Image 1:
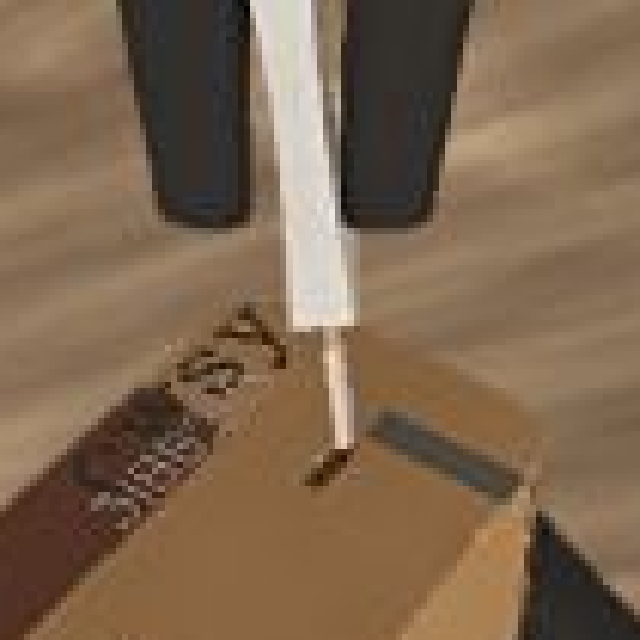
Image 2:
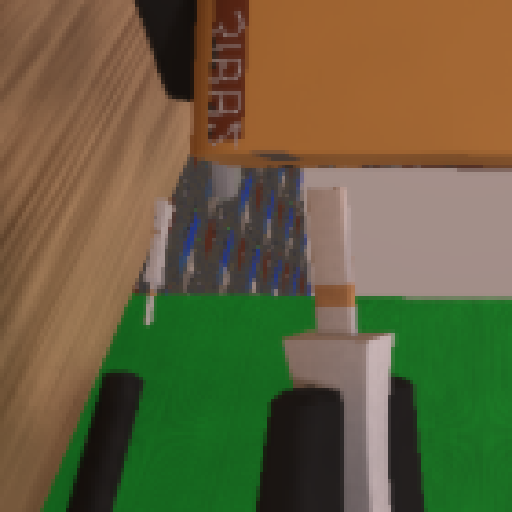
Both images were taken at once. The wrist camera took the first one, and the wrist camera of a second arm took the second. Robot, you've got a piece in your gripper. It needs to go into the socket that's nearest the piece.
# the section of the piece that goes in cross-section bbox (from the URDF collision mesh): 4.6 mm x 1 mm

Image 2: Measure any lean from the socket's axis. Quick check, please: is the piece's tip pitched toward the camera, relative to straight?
Yes

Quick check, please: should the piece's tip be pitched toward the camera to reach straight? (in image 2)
No

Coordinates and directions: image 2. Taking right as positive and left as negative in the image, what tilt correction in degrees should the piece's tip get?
6°

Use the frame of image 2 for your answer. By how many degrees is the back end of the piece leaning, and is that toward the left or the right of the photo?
6°, toward the right.

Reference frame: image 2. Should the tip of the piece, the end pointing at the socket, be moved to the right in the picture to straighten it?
Yes

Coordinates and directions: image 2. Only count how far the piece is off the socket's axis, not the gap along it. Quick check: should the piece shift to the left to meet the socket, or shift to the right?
It should shift to the right.

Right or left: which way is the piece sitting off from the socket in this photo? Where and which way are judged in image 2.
left

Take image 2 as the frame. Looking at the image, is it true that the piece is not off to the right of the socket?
Yes
